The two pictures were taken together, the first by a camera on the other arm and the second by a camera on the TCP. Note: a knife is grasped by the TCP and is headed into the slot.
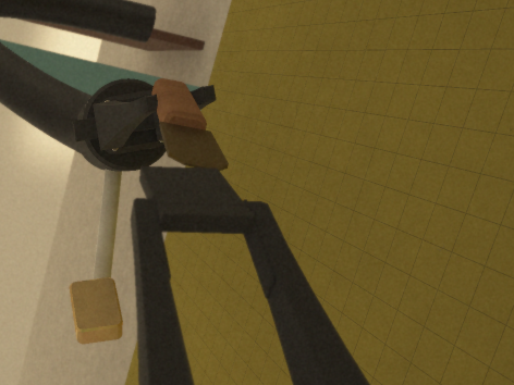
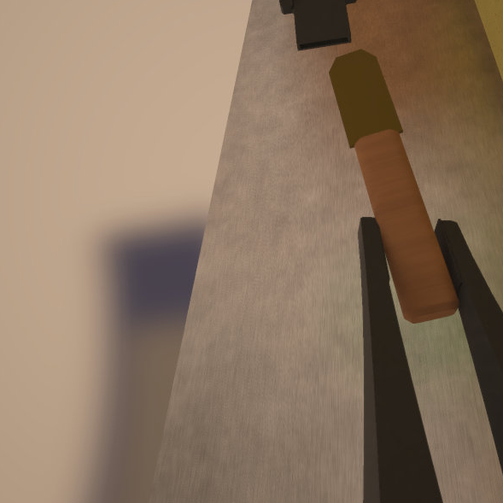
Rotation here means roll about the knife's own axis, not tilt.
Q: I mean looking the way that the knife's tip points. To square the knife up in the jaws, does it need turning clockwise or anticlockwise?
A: Clockwise

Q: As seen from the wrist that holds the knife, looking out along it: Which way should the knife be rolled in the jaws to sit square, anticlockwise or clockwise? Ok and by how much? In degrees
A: 19 degrees clockwise

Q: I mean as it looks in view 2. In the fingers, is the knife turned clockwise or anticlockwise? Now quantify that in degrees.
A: 19 degrees anticlockwise

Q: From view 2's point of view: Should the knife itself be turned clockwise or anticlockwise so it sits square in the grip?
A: Clockwise
